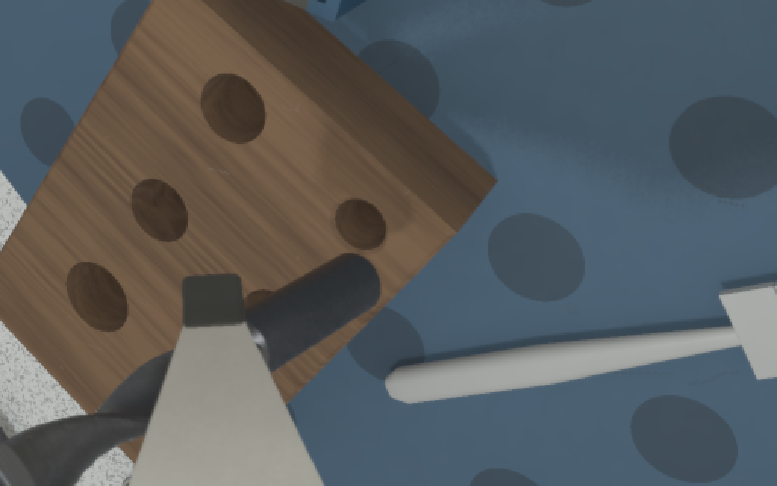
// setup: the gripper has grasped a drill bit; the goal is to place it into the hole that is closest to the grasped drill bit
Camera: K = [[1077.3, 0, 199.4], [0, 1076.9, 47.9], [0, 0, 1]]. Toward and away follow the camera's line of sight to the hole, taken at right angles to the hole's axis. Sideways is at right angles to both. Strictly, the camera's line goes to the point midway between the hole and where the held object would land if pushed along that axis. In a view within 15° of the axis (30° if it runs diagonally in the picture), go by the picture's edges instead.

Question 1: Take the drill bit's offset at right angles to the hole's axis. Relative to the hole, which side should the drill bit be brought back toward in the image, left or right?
Left
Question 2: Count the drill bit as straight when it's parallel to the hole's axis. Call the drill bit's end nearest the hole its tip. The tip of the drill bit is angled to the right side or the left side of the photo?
It is angled to the right side.
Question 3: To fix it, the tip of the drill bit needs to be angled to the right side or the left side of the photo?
It needs to be angled to the left side.
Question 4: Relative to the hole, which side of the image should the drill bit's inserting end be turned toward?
Left
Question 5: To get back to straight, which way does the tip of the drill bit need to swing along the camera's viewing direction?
Toward the camera
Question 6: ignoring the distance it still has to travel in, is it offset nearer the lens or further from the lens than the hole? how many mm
nearer the lens, 5.3 mm
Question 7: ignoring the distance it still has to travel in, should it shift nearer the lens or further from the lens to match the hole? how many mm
further from the lens, 5.3 mm
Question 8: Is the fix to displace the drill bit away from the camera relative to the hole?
Yes
